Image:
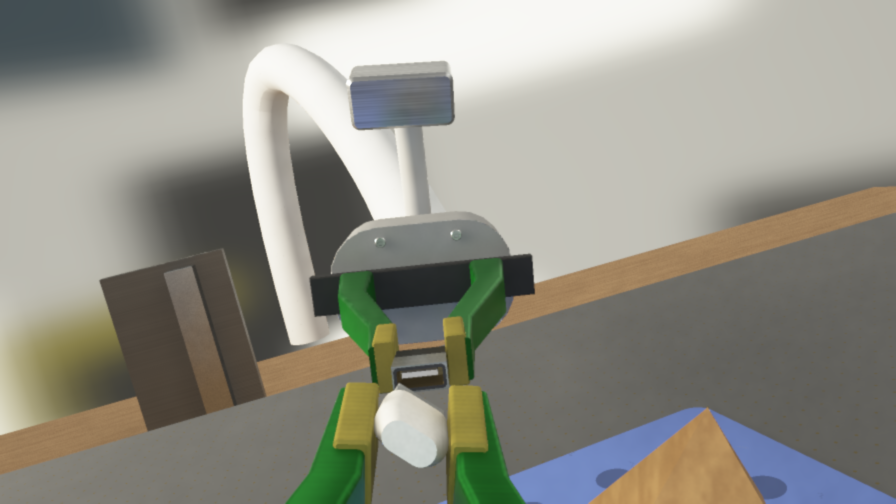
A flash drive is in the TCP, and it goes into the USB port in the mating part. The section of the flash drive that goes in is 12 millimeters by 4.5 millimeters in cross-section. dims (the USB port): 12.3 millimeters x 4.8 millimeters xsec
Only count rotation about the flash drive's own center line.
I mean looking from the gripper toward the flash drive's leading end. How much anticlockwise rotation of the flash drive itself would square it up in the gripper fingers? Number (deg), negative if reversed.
+30
